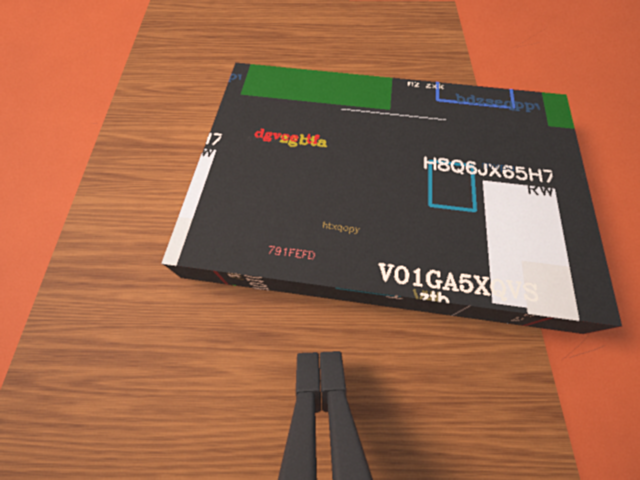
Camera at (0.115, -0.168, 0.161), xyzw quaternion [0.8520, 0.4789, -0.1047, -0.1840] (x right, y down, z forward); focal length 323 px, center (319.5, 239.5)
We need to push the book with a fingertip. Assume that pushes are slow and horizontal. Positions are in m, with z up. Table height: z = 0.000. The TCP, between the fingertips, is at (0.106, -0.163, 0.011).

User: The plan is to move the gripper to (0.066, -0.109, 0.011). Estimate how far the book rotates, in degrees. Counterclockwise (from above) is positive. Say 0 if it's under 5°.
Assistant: 0
